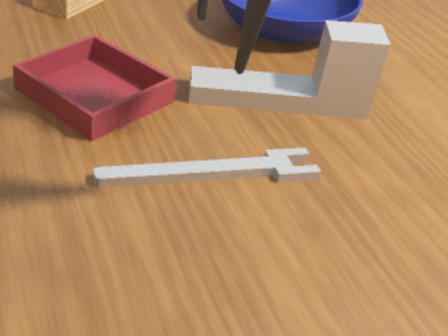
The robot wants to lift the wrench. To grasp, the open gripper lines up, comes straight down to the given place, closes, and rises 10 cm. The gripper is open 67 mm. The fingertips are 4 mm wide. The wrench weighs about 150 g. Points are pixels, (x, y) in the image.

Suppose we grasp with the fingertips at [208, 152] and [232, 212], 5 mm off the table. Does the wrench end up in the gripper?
Yes.
